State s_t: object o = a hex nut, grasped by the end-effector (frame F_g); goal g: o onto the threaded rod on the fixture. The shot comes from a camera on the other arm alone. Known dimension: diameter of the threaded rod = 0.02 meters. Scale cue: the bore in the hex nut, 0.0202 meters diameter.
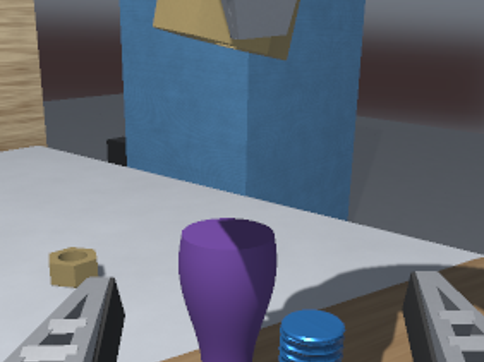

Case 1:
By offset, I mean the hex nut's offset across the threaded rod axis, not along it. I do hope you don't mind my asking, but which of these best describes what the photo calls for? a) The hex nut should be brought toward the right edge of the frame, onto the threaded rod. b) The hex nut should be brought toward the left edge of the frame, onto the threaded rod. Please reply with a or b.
a
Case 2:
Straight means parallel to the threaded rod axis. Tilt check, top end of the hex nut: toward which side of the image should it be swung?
Left
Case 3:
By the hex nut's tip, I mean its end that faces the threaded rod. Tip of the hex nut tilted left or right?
Left
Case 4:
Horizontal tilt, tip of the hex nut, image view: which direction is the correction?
Right
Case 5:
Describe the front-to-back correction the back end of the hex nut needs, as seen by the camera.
Leaning toward the camera
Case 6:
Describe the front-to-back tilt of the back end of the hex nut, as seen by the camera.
Leaning away from the camera
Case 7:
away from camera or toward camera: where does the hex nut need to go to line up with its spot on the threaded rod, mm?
toward camera, 8.4 mm
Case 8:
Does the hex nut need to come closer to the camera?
Yes.
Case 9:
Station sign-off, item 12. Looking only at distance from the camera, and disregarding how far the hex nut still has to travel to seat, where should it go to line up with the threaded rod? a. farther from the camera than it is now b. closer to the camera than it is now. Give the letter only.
b
